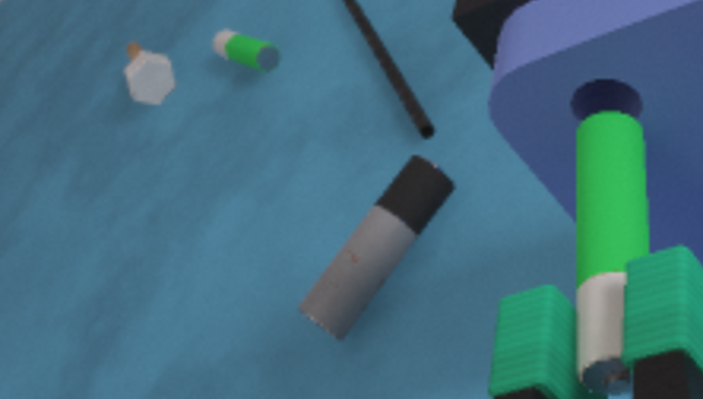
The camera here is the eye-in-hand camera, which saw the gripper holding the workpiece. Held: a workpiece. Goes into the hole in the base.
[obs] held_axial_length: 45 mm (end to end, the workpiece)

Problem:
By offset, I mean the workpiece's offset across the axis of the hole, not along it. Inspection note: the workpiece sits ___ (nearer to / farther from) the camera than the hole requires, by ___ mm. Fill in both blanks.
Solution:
Farther from, 5.7 mm
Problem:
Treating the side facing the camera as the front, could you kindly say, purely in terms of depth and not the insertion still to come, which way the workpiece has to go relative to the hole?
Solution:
Toward the front
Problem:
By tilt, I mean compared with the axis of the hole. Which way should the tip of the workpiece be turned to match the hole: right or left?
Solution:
Right
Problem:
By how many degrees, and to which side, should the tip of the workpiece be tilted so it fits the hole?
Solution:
3.5° to the right
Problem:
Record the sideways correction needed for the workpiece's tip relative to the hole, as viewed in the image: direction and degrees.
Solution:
Right, 3.5°
